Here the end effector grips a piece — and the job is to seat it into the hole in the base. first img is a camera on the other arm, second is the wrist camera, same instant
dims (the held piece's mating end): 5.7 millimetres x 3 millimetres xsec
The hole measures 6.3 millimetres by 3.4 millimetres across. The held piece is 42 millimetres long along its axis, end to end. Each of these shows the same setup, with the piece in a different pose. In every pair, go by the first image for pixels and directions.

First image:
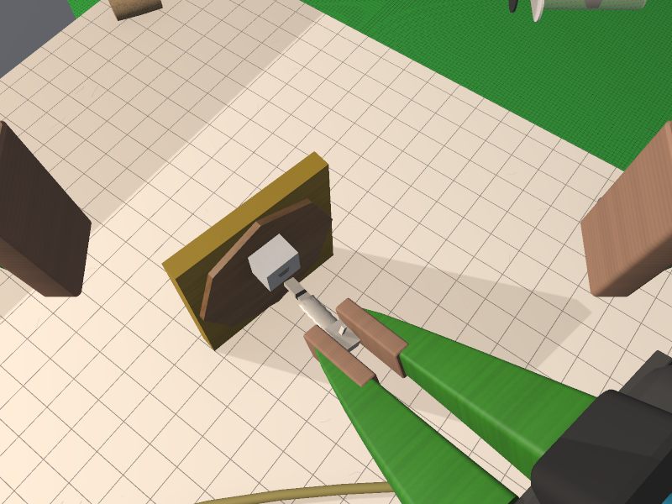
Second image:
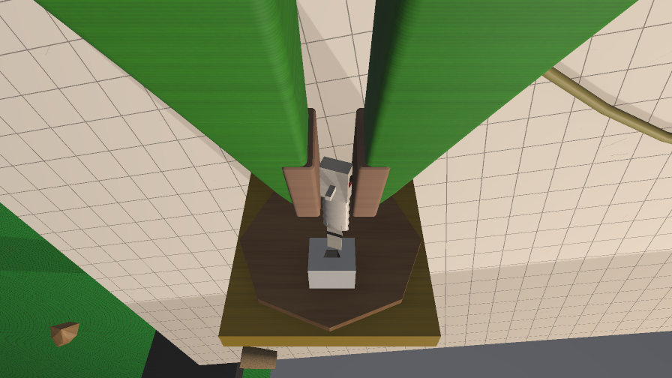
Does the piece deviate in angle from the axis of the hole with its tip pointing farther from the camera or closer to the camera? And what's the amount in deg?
0.0°
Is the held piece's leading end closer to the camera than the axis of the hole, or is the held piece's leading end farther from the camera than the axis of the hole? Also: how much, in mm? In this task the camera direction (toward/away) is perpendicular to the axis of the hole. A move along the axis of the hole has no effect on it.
0.6 mm farther
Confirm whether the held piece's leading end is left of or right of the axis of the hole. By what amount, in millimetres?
1.7 mm left
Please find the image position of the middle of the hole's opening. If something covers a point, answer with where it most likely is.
(284, 272)

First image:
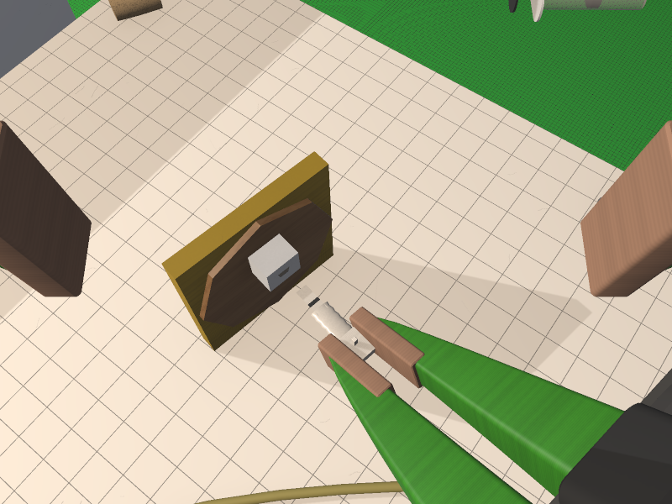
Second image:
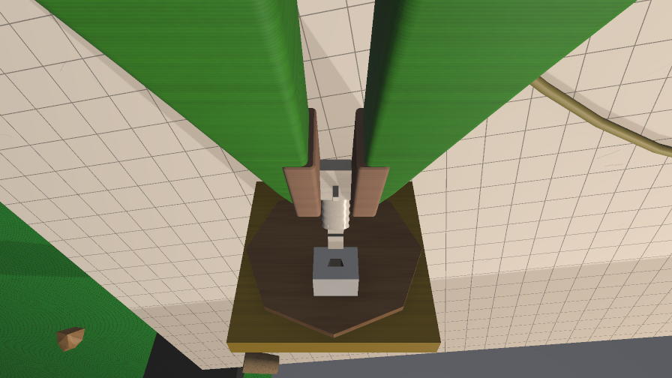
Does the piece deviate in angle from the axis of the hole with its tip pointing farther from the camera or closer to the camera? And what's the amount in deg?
0.0°
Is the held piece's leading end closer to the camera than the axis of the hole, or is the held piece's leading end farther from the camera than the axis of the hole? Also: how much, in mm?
0.0 mm
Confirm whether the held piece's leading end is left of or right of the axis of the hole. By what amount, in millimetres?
0.0 mm
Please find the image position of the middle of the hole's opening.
(284, 272)

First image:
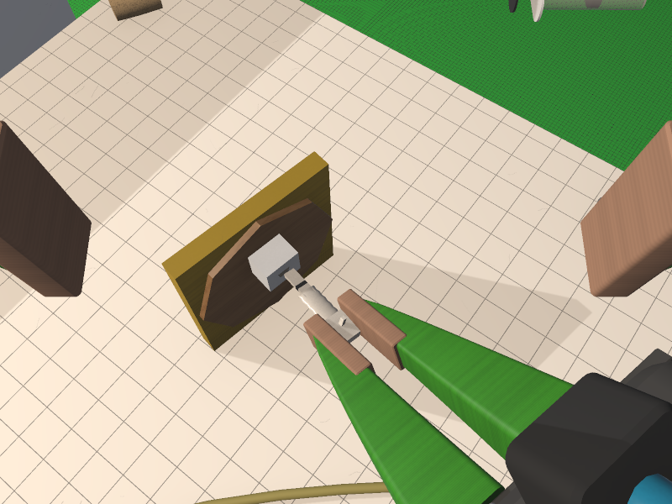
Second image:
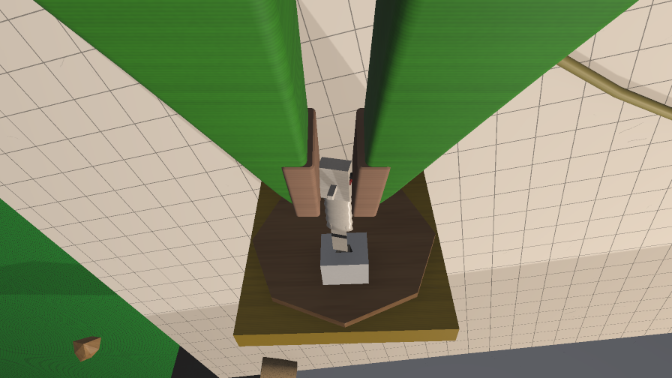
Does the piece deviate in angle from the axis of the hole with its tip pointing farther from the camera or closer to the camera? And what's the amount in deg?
0.0°
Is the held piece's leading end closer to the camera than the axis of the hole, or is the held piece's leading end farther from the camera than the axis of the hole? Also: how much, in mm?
0.5 mm closer
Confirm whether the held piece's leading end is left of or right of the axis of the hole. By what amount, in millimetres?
1.1 mm right
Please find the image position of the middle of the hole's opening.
(284, 272)

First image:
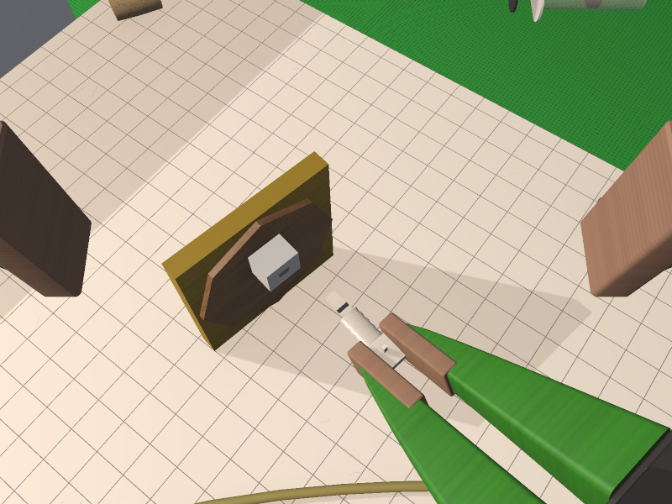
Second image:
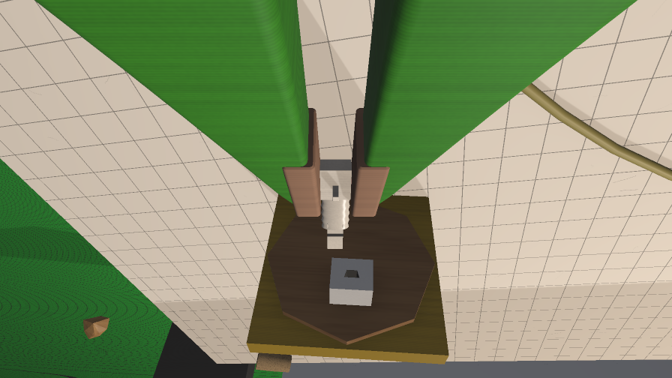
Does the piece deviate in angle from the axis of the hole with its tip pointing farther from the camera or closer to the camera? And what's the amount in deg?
0.0°
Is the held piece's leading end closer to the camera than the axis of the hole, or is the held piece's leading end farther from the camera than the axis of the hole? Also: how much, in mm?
0.3 mm closer
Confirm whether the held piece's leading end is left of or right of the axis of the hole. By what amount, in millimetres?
7.3 mm right
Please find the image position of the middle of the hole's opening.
(284, 272)
